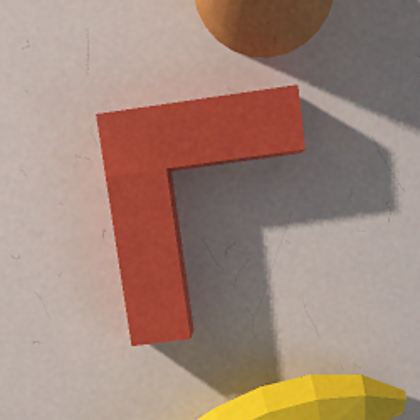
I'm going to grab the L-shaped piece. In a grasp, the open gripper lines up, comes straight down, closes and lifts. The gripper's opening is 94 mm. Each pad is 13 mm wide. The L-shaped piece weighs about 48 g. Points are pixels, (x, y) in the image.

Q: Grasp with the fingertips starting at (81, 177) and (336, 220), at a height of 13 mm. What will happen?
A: It's held firmly, and lifts cleanly.
